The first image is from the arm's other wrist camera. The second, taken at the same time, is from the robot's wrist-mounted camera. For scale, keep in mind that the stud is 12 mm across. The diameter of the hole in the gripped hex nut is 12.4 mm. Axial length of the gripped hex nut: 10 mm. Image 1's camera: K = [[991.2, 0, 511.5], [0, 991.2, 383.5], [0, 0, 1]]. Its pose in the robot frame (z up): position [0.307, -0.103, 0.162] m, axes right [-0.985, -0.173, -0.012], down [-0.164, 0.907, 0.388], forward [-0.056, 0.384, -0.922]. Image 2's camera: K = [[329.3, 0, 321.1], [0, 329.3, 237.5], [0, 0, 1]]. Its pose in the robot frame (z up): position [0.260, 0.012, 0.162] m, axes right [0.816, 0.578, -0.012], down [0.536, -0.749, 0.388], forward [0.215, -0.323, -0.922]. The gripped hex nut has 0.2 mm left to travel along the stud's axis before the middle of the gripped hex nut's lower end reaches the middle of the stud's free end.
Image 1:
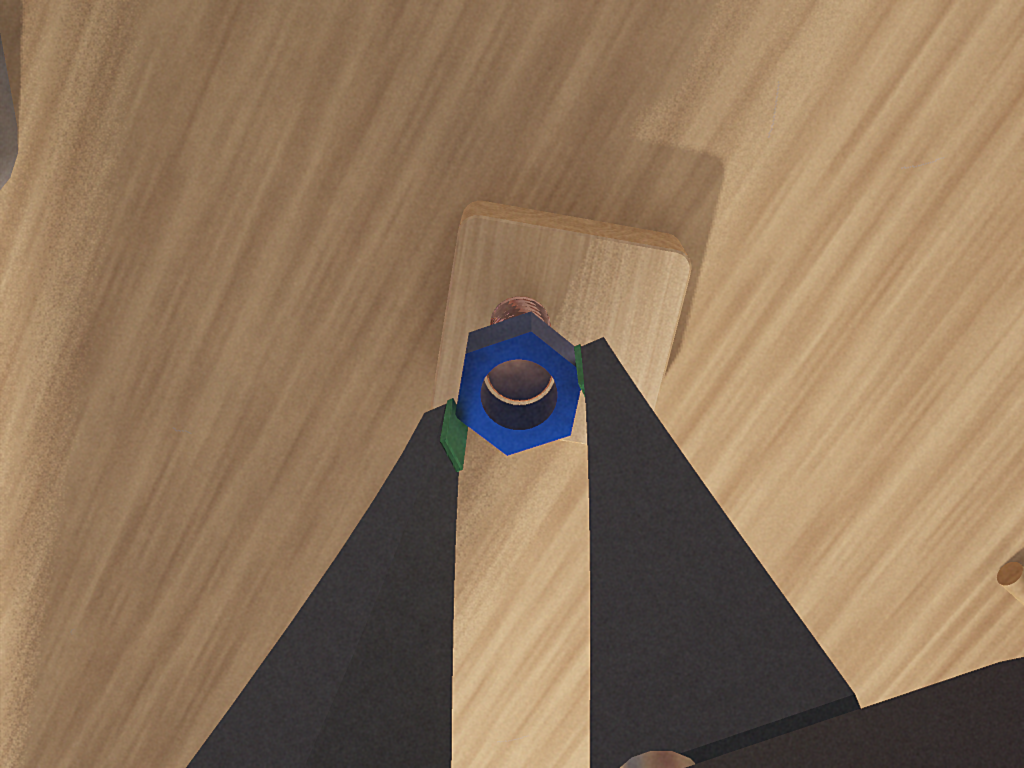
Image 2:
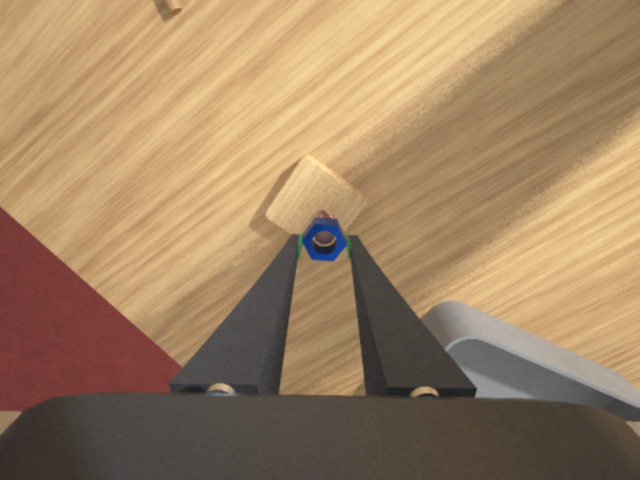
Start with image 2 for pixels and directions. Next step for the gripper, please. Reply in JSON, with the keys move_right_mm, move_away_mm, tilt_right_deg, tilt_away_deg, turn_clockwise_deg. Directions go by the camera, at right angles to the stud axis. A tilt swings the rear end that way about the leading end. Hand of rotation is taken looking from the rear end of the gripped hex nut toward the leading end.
{"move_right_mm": 0.0, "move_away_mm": -0.1, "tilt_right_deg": 0, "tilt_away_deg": 0, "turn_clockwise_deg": 0}
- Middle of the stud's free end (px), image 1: (519, 371)
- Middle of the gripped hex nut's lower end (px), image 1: (519, 371)
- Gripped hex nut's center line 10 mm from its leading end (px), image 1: (518, 394)
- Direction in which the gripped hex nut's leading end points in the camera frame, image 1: [0.01, -0.39, 0.92]
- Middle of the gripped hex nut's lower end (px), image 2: (324, 235)
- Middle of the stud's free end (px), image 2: (324, 234)
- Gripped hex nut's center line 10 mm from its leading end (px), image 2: (324, 243)
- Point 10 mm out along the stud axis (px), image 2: (324, 242)
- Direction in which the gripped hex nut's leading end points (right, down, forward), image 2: [0.01, -0.39, 0.92]
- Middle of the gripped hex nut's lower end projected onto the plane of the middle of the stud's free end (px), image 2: (324, 235)
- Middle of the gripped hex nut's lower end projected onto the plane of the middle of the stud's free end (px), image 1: (519, 371)
